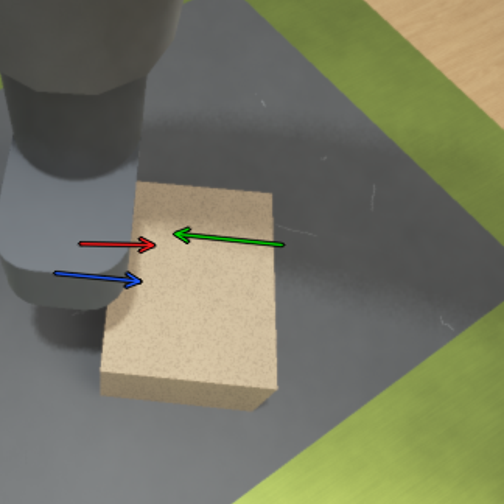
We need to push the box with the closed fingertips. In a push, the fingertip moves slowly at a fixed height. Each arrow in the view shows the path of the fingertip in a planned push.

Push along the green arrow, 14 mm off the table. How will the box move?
It slides, and turns counterclockwise by about 35° (seen from above).
